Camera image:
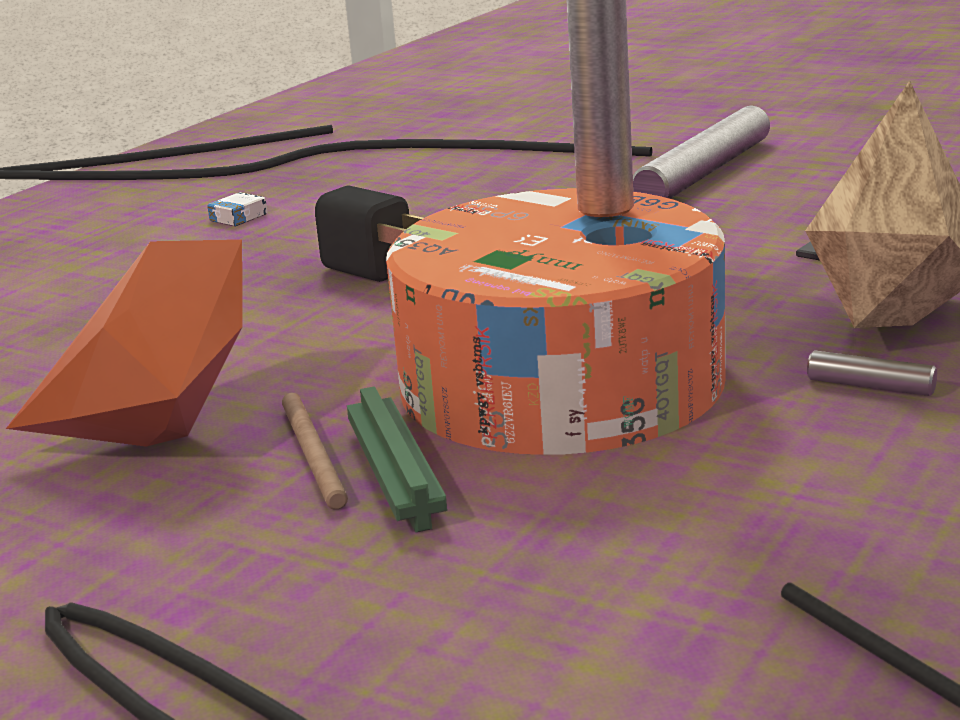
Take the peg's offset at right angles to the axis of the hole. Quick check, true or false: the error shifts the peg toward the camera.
False
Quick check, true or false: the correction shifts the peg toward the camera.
True
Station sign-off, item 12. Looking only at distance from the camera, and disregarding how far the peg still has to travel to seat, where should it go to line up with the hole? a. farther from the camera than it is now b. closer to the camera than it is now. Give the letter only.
b
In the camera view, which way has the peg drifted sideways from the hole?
To the left
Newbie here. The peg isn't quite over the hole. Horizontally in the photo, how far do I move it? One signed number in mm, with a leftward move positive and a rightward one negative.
-3.5 mm
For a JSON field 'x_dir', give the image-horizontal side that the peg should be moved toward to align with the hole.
right
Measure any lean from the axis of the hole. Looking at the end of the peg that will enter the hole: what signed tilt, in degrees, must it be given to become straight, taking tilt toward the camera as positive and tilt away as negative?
-3°
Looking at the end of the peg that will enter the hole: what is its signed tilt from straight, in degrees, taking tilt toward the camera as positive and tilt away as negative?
3°
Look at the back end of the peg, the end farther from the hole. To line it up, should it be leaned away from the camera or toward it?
Toward it
